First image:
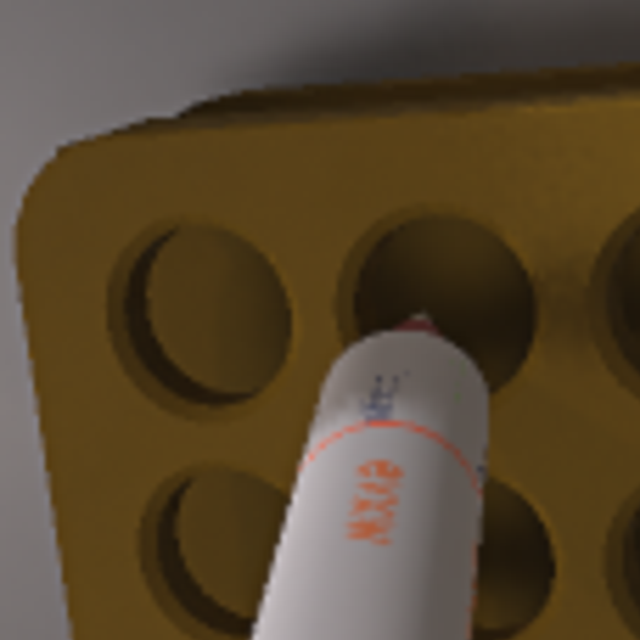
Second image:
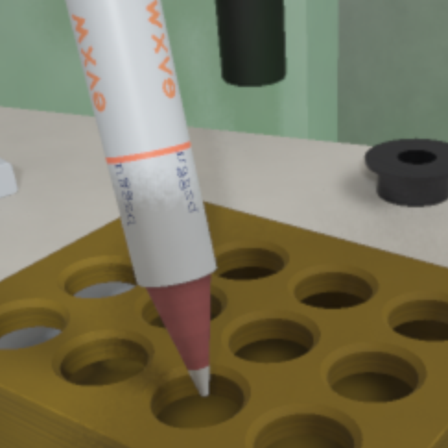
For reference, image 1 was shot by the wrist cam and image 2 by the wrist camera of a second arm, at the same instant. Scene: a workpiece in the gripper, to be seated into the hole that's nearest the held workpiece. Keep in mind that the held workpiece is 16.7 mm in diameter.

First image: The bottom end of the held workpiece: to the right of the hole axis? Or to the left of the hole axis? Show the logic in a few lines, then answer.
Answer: Leading end at [421, 320], hole at [439, 314]
Gap along the axis ≈ 0.4 mm
Pushed straight in, it lands at [422, 319]
Its miss has a component of 16.6 px to the left
Scale that way ≈ 8.72 px/mm
Offset = 16.6 / 8.72 = 1.9 mm
Final answer: left
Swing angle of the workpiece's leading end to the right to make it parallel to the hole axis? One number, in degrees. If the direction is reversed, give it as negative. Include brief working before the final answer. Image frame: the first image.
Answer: Leading end at [421, 320]
50 mm back along its center line: [387, 505]
If it were straight, that would be at [239, 443]
The difference has a component of 140.7 px to the right
At about 10.52 px/mm, that's 140.7 / 10.52 = 13.4 mm
Its back end leans asin(13.4 / 50) = 16° that way, so its leading end points to the left
Final answer: +16
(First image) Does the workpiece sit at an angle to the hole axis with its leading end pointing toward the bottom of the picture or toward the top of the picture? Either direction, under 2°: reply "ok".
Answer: up
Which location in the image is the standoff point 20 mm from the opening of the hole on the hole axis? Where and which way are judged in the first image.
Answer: [376, 357]
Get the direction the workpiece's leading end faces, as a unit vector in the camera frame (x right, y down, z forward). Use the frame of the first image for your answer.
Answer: [0.11, -0.45, 0.89]
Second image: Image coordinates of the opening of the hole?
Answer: [196, 394]
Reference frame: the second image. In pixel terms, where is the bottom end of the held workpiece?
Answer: [204, 394]
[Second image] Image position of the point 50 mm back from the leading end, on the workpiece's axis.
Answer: [149, 157]
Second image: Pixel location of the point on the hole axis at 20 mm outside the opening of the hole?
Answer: [186, 315]
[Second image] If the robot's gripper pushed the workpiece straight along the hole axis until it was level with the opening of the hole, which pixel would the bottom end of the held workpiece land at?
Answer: [204, 396]
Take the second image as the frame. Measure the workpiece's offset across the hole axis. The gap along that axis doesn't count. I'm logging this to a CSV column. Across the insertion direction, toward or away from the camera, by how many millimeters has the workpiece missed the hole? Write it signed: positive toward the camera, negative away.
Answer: 1.0
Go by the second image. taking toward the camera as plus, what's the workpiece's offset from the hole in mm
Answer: +1.0 mm
